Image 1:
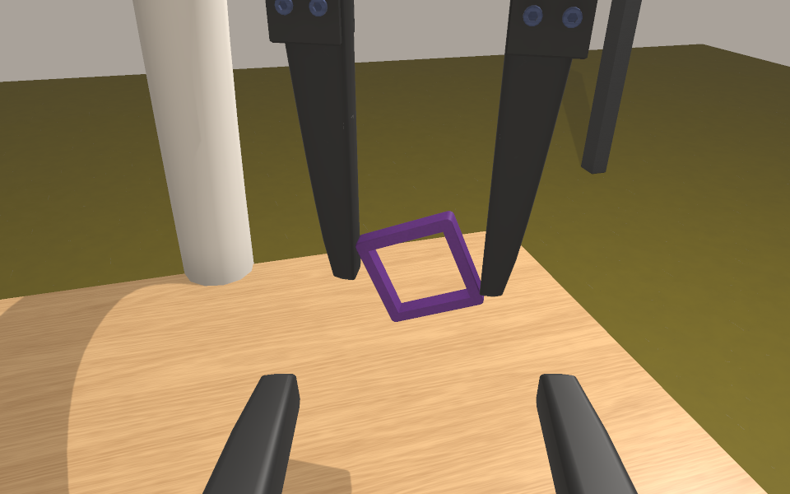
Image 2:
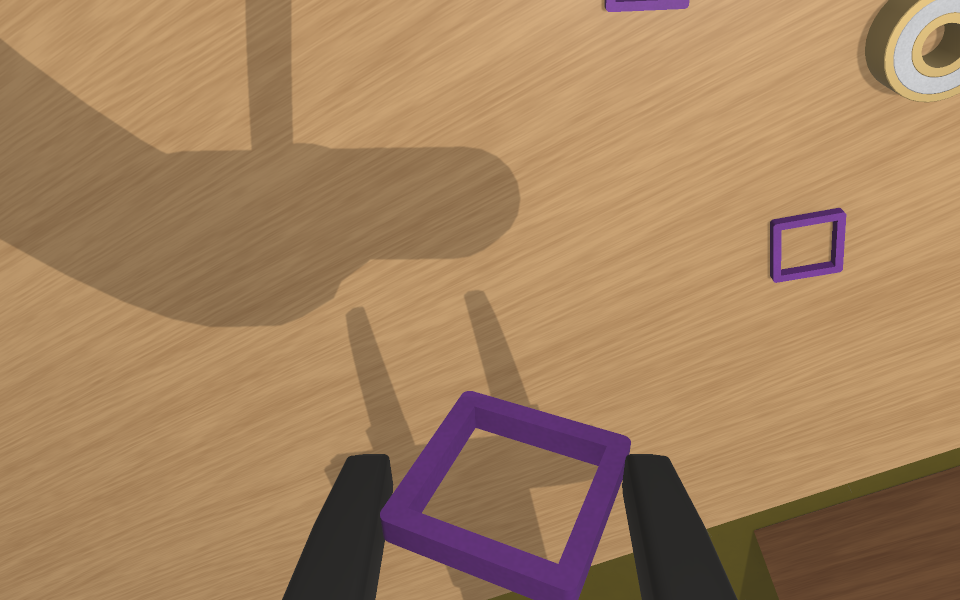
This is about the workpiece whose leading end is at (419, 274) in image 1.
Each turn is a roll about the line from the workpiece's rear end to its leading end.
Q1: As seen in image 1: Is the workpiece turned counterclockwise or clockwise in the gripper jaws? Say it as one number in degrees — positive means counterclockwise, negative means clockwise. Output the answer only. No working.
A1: 23
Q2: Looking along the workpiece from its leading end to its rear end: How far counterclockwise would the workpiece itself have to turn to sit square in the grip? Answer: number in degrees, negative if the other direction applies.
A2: -23
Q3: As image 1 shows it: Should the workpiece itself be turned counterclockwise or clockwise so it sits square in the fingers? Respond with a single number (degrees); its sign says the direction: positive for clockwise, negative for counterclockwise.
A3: 23
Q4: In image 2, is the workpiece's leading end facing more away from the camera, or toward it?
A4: away
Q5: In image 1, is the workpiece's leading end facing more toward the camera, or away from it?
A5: toward
